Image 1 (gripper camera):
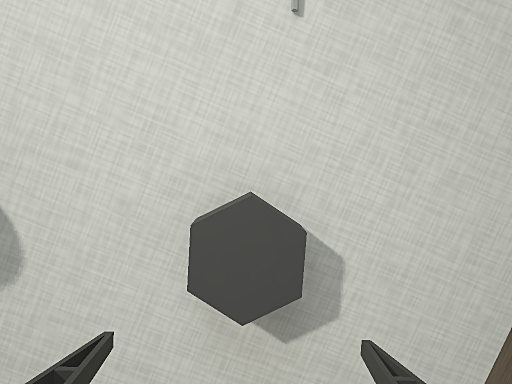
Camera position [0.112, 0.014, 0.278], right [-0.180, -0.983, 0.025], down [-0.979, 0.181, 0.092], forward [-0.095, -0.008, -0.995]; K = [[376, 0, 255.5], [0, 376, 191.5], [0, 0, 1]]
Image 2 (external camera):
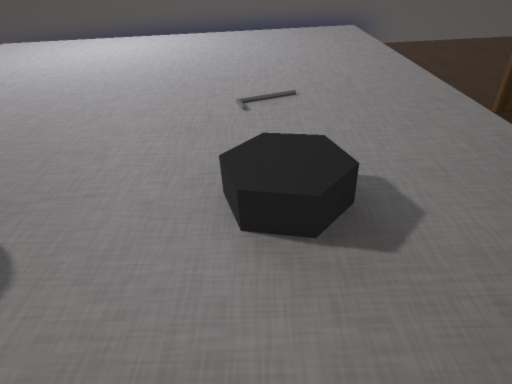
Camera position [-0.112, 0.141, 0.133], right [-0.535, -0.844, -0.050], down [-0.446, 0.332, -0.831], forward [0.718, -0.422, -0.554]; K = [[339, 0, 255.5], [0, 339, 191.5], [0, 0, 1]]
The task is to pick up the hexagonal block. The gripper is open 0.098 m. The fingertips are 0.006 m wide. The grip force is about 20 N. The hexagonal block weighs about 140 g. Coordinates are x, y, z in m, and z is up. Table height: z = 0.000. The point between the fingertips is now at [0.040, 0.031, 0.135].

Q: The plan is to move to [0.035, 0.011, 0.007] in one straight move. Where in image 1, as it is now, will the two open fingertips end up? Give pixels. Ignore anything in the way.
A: [203, 256] and [335, 261]

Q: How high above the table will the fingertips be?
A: 0.007 m

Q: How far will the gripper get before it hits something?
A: About 0.107 m

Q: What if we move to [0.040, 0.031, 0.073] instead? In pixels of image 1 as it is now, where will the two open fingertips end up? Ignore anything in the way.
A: [152, 286] and [327, 292]

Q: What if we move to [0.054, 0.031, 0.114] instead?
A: [123, 287] and [342, 295]

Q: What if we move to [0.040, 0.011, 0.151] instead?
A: [151, 352] and [427, 360]

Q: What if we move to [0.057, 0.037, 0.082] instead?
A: [130, 262] and [315, 269]

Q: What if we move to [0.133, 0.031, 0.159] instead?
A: [19, 90] and [339, 106]

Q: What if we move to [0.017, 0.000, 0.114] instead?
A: [207, 352] and [420, 359]

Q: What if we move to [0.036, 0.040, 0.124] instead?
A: [102, 340] and [333, 347]
